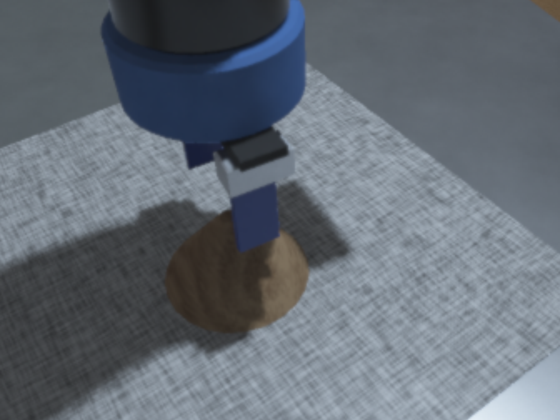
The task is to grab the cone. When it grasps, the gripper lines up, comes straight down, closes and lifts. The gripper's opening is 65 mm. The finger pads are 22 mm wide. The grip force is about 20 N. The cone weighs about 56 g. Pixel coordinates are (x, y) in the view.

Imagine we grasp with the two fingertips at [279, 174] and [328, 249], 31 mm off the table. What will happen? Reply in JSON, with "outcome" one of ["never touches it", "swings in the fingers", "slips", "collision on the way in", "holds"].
{"outcome": "never touches it"}
